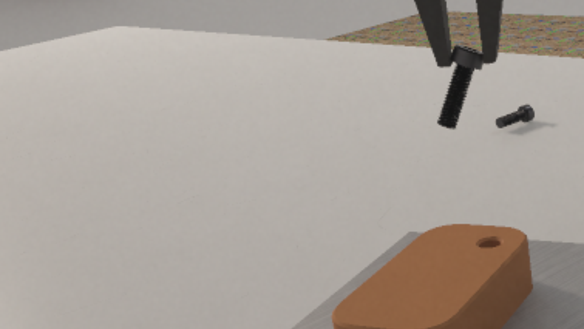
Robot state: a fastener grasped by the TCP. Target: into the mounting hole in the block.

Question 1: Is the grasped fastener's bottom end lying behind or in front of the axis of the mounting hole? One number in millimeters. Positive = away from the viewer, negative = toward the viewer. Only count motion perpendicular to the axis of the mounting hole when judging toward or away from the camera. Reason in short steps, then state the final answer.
Tip at [446, 126], mounting hole at [489, 242]
Gap along the axis ≈ 45.5 mm
Pushed straight in, it lands at [465, 269]
Its miss has a component of 23.7 px toward the viewer
Scale that way ≈ 1.3 px/mm
Offset = 23.7 / 1.3 = 18.2 mm
So: -18.2
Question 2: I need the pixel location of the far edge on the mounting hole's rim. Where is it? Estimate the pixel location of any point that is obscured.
[489, 237]
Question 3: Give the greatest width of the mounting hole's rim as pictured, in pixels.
23 px
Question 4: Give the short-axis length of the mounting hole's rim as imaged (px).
9 px
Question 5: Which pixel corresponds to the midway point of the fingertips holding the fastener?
[468, 63]
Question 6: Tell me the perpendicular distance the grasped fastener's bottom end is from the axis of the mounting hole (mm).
20.2 mm
